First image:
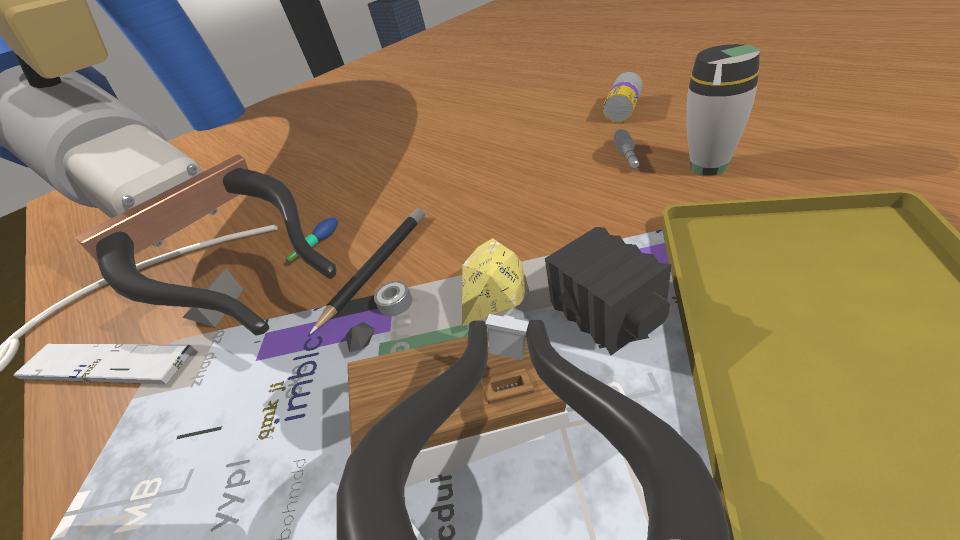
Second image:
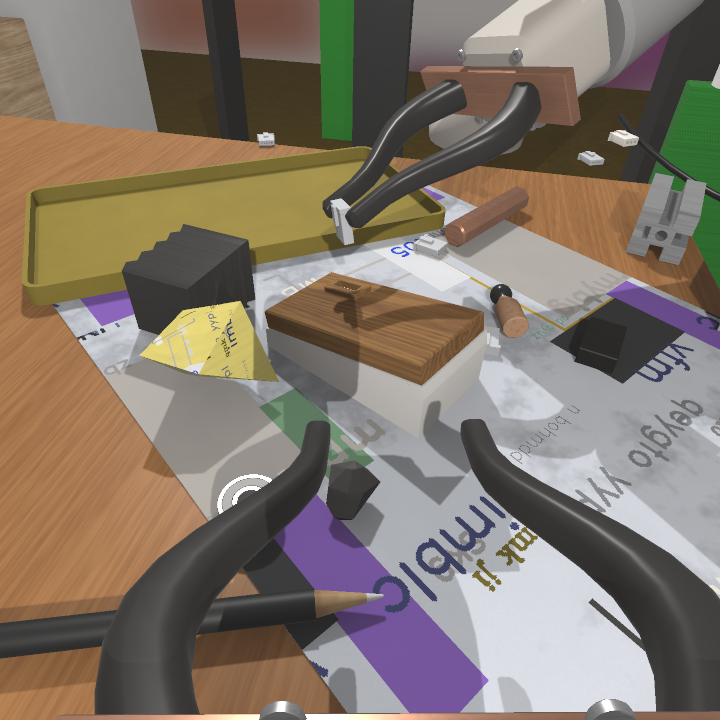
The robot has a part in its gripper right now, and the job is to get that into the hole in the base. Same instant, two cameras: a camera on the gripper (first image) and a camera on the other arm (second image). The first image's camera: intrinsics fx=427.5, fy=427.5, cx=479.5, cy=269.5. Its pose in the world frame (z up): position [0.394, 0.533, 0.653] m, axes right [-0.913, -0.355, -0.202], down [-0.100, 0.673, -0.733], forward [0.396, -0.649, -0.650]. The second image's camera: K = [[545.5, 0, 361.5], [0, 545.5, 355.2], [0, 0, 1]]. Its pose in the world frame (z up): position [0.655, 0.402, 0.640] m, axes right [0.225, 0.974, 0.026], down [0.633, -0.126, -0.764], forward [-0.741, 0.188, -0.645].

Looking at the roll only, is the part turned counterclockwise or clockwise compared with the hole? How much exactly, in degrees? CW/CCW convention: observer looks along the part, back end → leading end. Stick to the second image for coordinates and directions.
Clockwise, 32 degrees
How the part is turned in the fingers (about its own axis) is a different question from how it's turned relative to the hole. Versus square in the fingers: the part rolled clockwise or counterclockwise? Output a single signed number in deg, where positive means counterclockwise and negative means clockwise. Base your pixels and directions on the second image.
-16
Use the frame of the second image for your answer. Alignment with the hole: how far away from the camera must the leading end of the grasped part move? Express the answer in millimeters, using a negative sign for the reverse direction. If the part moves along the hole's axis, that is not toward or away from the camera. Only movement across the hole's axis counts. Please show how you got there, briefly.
The second image: leading end at [345, 239], hole at [347, 285]
The first image: leading end at [506, 352], hole at [507, 383]
Let g be the gap along the axis, d the offset away from the second image's camera, and s the offset to the right in the second image
s ≈ 2.2 mm
In the second image it looks 19.7 mm out along the axis: 0.9 g + 0.43 d = 19.7
In the first image it looks -0.7 mm across the axis (right is positive): 0.9 d - 0.43 s = -0.7
Solving: g = 21.8 mm, d = 0.3 mm
Answer: -0.3
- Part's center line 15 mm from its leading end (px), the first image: [507, 324]
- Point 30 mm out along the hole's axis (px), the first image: [508, 333]
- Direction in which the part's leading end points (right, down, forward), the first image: [0.02, 0.78, 0.62]
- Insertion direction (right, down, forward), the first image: [0.02, 0.78, 0.62]
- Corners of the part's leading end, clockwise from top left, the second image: [336, 236], [346, 234], [354, 243], [344, 245]
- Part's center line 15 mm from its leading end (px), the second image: [340, 206]
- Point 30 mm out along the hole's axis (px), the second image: [337, 222]
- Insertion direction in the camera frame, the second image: [0.12, 0.83, 0.54]
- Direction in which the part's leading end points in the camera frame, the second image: [0.12, 0.83, 0.54]
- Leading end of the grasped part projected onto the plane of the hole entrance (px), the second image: [351, 284]
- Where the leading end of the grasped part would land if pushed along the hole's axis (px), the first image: [505, 387]
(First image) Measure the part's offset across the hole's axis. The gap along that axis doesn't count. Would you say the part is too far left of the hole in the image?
Yes
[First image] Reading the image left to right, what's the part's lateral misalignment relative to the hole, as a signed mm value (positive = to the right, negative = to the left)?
-0.7 mm
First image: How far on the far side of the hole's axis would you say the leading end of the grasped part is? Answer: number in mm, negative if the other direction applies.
-2.0
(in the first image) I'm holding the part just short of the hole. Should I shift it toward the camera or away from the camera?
I should shift it away from the camera.
